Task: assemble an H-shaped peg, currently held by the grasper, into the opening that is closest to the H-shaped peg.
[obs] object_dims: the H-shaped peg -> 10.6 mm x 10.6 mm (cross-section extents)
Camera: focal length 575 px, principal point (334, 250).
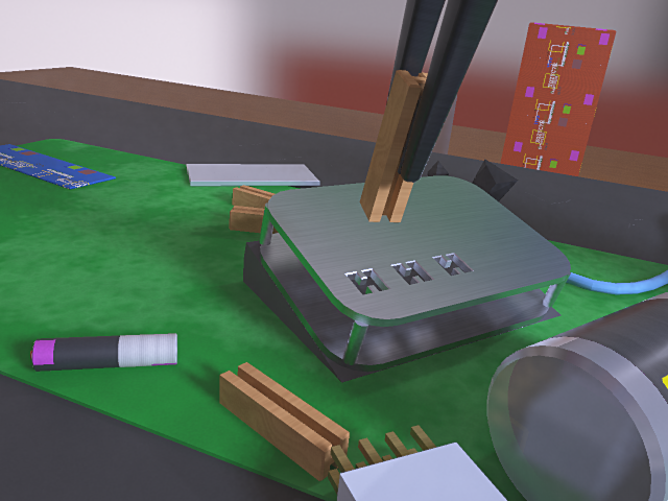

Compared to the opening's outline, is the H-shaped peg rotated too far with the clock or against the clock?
with

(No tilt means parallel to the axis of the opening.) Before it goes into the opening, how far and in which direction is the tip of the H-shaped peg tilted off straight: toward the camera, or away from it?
2° away from the camera

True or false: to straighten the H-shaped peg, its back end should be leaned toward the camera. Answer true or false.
false

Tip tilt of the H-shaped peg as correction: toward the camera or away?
As correction, the tip should be tilted 2° toward the camera.

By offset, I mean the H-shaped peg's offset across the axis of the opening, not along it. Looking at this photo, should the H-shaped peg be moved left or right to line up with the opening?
It should be moved right.

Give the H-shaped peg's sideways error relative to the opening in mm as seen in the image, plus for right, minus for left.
-3 mm

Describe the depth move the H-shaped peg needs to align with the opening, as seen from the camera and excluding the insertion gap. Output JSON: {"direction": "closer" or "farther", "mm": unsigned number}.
{"direction": "farther", "mm": 5}

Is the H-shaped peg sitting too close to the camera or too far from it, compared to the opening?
Too close

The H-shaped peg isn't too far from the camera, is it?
No, it isn't.
